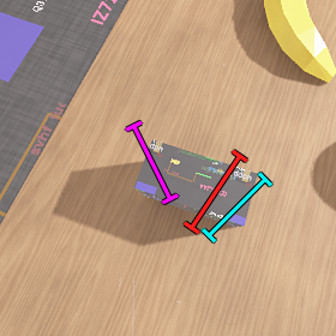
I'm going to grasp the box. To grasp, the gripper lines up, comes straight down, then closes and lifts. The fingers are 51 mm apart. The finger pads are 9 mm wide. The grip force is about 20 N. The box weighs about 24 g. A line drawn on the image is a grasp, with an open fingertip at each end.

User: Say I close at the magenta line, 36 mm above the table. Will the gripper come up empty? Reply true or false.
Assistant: true
